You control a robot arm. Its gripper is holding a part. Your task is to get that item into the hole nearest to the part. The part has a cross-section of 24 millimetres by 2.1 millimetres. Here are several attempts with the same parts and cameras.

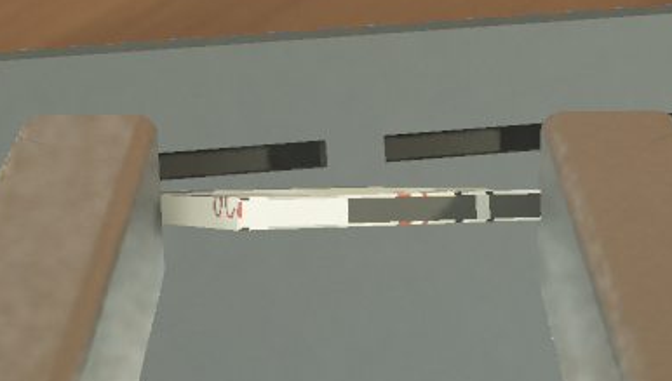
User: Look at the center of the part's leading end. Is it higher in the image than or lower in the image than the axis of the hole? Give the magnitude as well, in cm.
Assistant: 0.2 cm lower
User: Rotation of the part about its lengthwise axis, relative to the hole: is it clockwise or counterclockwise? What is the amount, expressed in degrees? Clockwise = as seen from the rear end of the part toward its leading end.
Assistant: 3.9° clockwise
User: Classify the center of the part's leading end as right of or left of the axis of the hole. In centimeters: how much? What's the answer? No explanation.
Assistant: 0.1 cm left
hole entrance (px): (232, 161)
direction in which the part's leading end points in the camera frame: [-0.44, 0.12, 0.89]
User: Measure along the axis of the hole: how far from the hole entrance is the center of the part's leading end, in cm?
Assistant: Unclear when looking along the axis: roughly 5.3 to 7.4 cm. A look from the side would settle it.

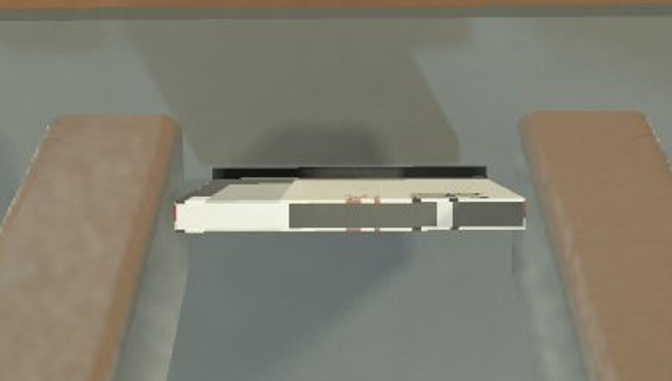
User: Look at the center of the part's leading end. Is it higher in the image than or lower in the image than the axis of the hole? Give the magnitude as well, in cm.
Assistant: 0.0 cm
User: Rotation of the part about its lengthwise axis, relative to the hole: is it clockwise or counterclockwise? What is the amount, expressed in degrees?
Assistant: 0.0°
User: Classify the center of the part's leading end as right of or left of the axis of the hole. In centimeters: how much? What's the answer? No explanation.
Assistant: 0.0 cm
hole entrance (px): (349, 187)
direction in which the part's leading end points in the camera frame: [-0.01, 0.09, 1.00]
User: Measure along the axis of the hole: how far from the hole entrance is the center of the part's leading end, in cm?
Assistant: Unclear when looking along the axis: roughly 0 to 0.8 cm. A look from the side would settle it.

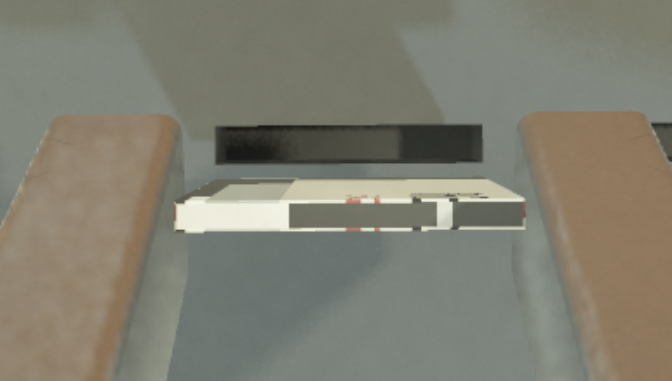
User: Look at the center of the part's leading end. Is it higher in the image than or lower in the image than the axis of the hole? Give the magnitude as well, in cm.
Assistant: 0.4 cm lower
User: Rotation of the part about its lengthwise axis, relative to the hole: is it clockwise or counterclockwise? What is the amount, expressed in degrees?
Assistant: 0.0°
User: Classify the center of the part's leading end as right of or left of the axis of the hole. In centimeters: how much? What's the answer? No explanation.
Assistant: 0.0 cm
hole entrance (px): (348, 144)
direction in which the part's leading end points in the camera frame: [-0.01, 0.09, 1.00]
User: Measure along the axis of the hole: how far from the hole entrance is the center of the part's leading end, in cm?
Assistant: Unclear when looking along the axis: roughly 0 to 1.2 cm. A look from the side would settle it.

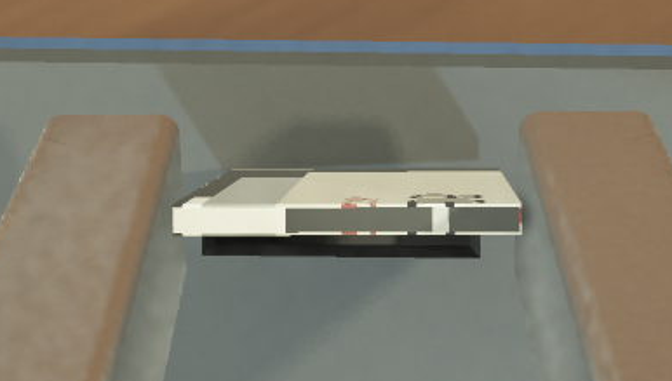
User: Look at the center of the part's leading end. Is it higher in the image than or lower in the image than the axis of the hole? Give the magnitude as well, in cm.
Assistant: 0.5 cm higher
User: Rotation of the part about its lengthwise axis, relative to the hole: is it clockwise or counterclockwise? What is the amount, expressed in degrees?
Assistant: 1.1° counterclockwise
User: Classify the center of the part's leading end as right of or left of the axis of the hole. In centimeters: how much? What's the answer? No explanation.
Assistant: 0.2 cm right
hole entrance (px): (341, 236)
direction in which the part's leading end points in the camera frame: [0.05, 0.05, 1.00]
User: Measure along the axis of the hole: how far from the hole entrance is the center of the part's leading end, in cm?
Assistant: Unclear when looking along the axis: roughly 0 to 0.7 cm. A look from the side would settle it.

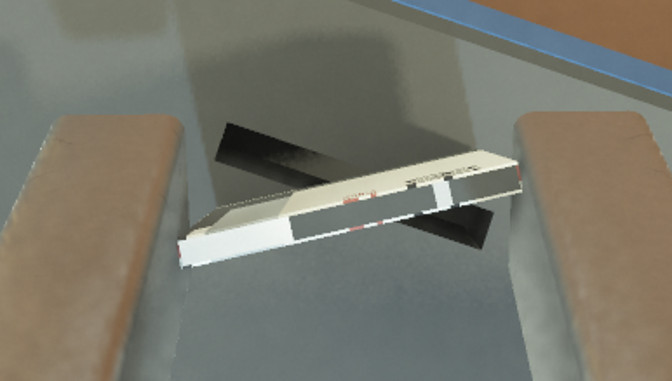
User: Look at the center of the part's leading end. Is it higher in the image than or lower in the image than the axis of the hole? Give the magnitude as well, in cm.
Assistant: 0.0 cm
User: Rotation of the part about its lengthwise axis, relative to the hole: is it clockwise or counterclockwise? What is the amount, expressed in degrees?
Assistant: 31.5° counterclockwise
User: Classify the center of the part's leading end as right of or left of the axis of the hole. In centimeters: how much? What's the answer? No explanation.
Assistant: 0.0 cm
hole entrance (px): (354, 186)
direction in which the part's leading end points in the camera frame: [-0.01, 0.09, 1.00]
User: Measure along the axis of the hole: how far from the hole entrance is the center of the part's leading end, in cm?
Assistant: Unclear when looking along the axis: roughly 0 to 0.4 cm. A look from the side would settle it.

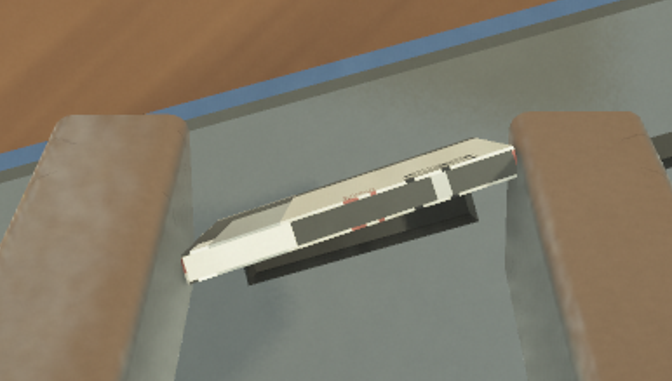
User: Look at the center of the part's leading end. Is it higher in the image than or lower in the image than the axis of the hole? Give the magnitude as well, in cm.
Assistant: 0.6 cm higher
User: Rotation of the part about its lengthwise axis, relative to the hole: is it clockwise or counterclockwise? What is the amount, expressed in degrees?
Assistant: 2.6° counterclockwise
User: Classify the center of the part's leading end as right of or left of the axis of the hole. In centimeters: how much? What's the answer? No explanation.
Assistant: 0.1 cm left
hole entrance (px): (359, 236)
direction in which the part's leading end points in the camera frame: [-0.01, 0.09, 1.00]
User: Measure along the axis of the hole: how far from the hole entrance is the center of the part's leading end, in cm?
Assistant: Unclear when looking along the axis: roughly 1.3 to 3 cm. A look from the side would settle it.

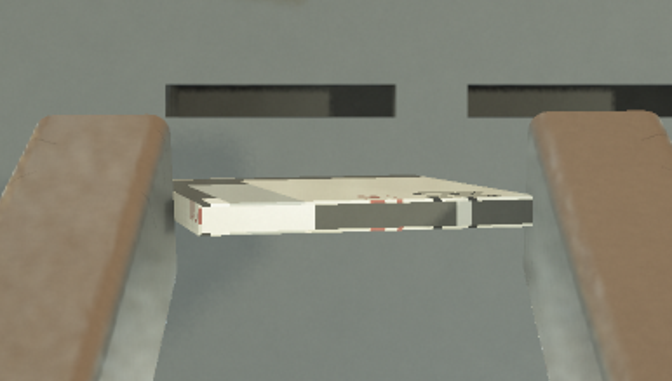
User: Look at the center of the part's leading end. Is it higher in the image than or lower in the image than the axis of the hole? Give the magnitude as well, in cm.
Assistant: 0.8 cm lower
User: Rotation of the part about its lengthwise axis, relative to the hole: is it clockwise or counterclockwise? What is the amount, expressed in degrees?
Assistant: 0.4° counterclockwise
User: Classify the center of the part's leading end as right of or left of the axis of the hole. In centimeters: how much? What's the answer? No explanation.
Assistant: 0.2 cm right
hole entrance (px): (280, 100)
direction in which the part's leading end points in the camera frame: [-0.24, 0.08, 0.97]
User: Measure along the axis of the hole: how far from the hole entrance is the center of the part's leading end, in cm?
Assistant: Unclear when looking along the axis: roughly 1.8 to 3.5 cm. A look from the side would settle it.
